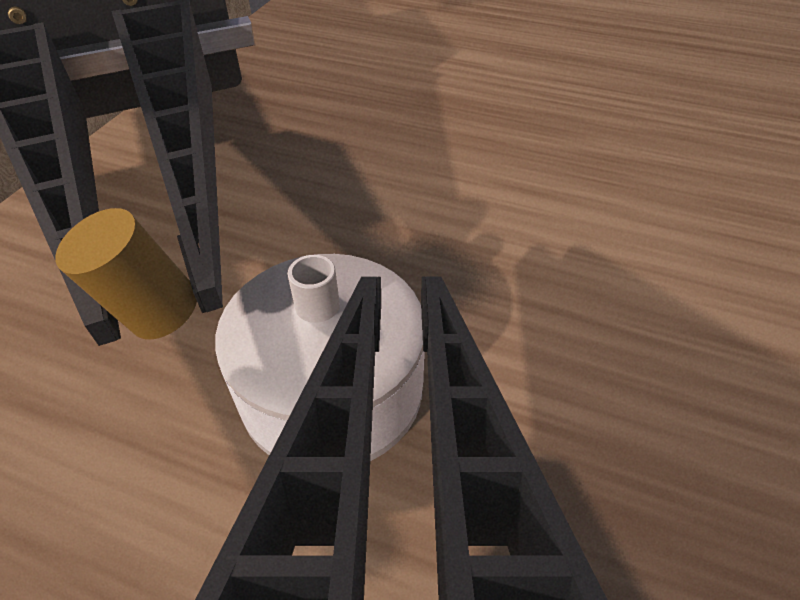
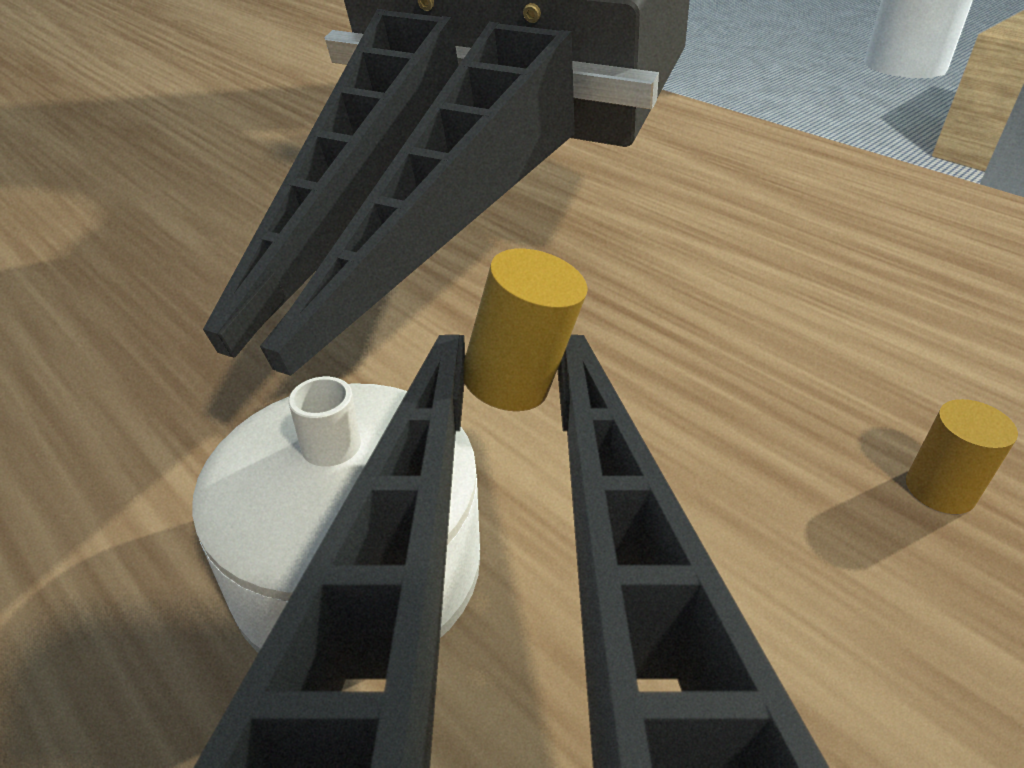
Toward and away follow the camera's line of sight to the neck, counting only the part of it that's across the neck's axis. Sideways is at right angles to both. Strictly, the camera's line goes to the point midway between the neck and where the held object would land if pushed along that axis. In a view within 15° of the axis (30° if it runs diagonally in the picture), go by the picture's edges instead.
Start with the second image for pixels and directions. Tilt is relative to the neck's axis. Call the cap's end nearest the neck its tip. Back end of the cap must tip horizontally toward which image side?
Left

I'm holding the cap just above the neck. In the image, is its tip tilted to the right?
No

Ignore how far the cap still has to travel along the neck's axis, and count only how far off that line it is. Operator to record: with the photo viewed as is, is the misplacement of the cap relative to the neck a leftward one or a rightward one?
Rightward

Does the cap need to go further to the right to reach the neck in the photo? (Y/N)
N

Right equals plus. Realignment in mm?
-36 mm

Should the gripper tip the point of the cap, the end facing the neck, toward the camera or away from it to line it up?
Toward the camera

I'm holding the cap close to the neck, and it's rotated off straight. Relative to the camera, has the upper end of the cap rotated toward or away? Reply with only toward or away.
toward
